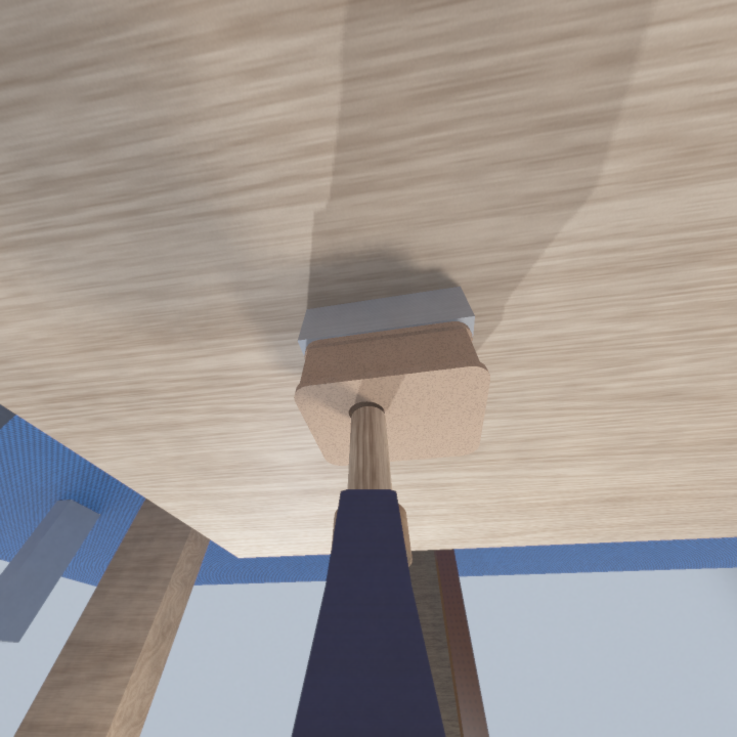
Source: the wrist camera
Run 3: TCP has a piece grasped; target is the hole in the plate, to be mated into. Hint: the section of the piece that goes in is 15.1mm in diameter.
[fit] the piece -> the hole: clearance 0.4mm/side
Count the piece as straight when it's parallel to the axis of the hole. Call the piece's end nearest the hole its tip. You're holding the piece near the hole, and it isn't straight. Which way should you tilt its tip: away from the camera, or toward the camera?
toward

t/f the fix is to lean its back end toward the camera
false

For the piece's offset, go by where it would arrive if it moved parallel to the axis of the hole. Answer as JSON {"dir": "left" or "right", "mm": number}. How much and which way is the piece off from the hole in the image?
{"dir": "right", "mm": 0.8}

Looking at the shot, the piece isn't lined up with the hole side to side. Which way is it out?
Right

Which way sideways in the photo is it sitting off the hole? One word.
right
